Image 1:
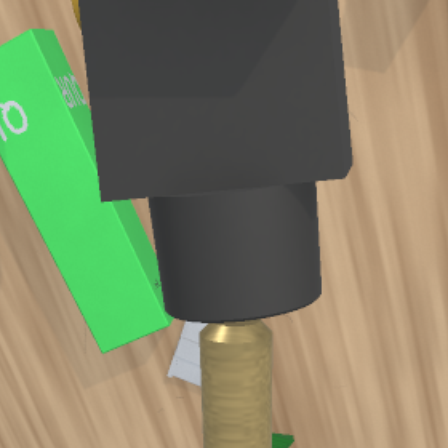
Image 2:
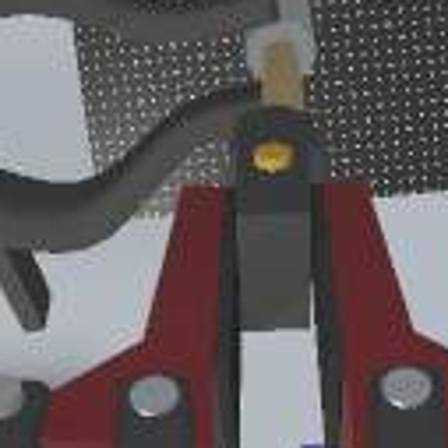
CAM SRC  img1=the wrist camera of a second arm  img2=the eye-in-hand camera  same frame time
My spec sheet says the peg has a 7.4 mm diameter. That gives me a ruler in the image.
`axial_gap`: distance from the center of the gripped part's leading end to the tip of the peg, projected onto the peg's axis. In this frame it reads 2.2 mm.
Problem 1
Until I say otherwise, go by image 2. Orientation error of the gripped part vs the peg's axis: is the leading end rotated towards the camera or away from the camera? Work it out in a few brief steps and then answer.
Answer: If it were straight, the gripped part would be seen about 30° from end-on
It's seen about 25° from end-on
Its back end leans 30 - 25 = 5° towards the camera, so its leading end points away from the camera
Final answer: Away
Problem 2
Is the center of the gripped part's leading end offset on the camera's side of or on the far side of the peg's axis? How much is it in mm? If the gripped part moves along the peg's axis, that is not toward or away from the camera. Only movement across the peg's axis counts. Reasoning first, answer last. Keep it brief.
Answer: Image 2: leading end at (275, 146), peg at (285, 134)
Image 1: leading end at (243, 301), peg at (235, 320)
Let g be the gap along the axis, d the offset away from image 2's camera, and s the offset to the right in image 2
s ≈ -1.7 mm
In image 2 it looks 2.0 mm out along the axis: 0.49 g + 0.87 d + 0.01 s = 2.0
In image 1 it looks 1.7 mm out along the axis: 0.97 g - 0.04 d + 0.24 s = 1.7
Solving: g = 2.2 mm, d = 1.1 mm
Final answer: 1.1 mm to the far side
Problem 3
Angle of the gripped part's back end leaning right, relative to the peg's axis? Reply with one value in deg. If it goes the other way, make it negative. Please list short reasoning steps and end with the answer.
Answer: Leading end at (275, 146)
30 mm back along its center line: (275, 242)
If it were straight, that would be at (279, 259)
The difference has a component of 3.8 px left
At about 7.53 px/mm, that's 3.8 / 7.53 = 0.5 mm
Its back end leans asin(0.5 / 30) = 1° that way, so its leading end points right
Final answer: -1
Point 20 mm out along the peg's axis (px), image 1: (232, 85)
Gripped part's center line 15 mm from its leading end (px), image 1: (224, 124)
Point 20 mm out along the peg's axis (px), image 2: (289, 201)
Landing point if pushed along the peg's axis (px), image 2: (275, 139)
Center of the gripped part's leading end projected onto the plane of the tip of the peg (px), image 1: (243, 324)
